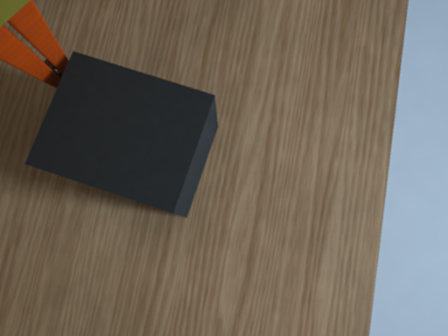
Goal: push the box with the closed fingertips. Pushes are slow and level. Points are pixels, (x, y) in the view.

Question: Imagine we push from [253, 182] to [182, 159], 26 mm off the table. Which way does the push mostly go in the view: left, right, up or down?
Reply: left

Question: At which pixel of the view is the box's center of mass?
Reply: [135, 142]

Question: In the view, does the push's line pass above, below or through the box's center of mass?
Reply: Through it

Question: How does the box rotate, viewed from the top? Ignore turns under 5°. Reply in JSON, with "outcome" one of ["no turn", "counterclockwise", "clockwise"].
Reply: {"outcome": "no turn"}
